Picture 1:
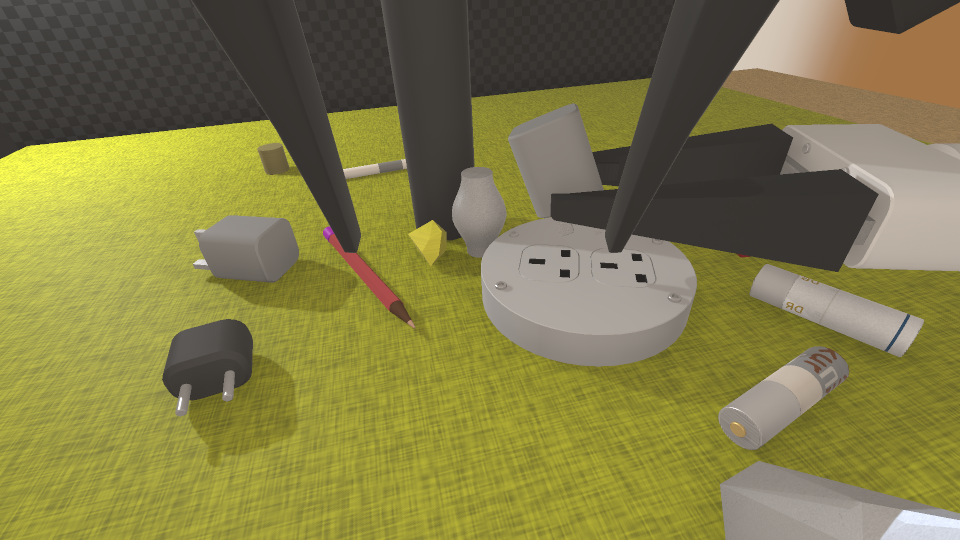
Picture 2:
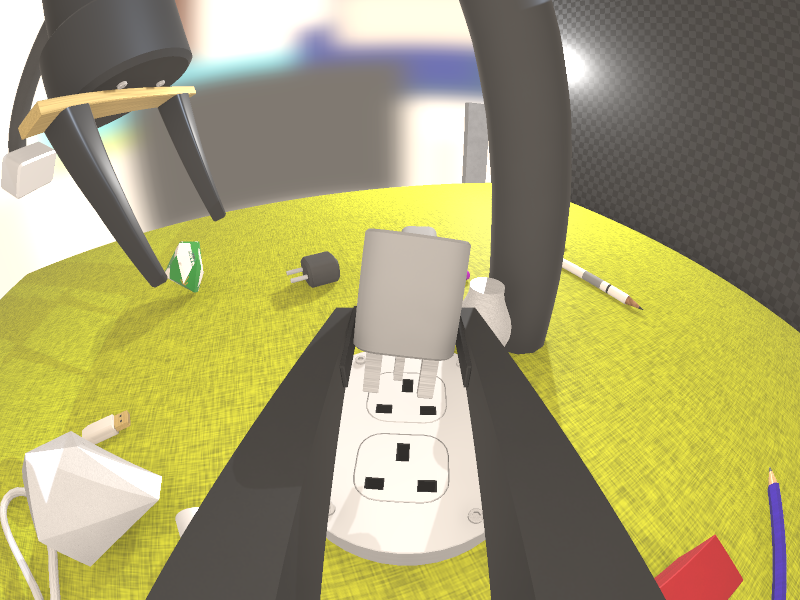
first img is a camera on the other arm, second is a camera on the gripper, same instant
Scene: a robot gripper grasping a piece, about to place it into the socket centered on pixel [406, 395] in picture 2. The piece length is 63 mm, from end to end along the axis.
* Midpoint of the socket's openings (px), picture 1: (549, 262)
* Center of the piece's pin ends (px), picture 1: (580, 229)
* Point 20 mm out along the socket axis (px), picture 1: (550, 233)
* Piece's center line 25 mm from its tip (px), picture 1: (566, 188)
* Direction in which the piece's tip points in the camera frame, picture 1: [0.39, 0.85, 0.37]
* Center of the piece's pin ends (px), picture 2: (397, 384)
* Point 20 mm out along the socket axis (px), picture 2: (407, 368)
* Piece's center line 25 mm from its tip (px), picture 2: (405, 329)
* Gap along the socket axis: 25.2 mm
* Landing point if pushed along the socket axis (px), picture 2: (398, 419)
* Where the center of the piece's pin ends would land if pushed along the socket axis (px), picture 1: (576, 266)
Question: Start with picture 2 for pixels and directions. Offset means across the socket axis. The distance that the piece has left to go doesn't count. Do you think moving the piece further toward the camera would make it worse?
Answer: Yes
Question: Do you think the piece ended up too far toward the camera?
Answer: Yes
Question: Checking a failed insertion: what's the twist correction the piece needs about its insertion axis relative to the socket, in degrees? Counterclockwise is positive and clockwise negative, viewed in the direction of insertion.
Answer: -3°
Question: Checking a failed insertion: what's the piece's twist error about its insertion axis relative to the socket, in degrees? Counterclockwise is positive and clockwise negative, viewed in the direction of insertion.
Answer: 3°
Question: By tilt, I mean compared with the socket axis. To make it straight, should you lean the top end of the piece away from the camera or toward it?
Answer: toward
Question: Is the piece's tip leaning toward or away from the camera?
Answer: It's leaning toward the camera.
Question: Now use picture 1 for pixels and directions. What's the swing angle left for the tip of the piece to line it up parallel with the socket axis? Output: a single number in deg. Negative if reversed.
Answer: 22
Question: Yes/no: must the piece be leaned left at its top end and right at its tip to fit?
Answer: no
